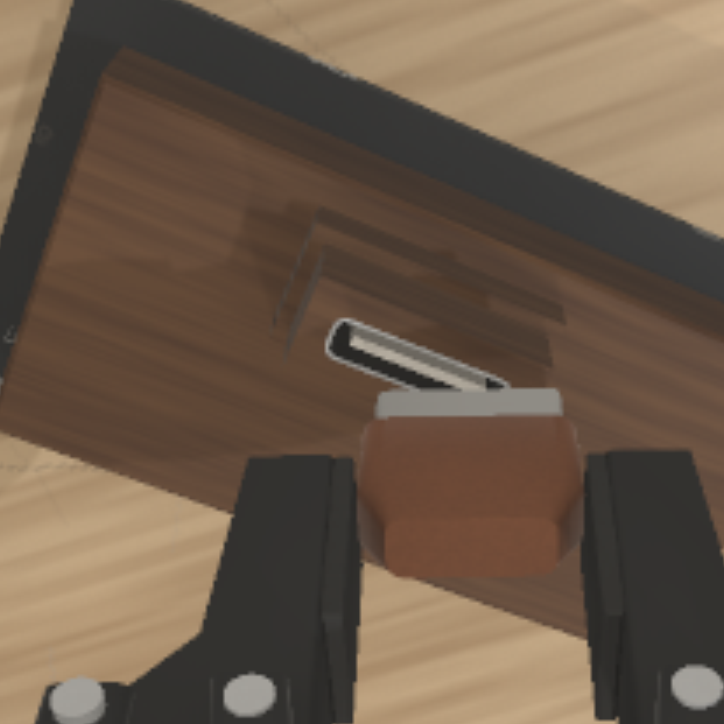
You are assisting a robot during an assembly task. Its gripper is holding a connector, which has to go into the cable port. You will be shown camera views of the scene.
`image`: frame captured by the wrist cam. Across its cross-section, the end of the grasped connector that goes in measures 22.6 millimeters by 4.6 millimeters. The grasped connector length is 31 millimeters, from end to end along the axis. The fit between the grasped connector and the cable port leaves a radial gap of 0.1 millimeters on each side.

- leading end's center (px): (469, 404)
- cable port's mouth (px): (418, 369)
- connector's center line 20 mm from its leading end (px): (470, 491)
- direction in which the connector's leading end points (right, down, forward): [-0.02, -0.54, 0.84]
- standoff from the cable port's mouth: 3.5 mm
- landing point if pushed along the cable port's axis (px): (468, 393)
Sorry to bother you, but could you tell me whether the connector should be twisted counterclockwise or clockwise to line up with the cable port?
Clockwise
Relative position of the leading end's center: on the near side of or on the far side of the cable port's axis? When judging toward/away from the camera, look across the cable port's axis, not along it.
far side
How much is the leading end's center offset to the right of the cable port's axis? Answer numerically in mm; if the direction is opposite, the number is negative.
6.0
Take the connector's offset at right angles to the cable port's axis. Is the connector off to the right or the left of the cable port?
It's off to the right.
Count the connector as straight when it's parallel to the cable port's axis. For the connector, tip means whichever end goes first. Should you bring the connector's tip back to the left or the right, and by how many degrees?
The left, 2°
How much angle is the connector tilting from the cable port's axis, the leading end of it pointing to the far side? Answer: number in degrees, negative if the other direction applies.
-4
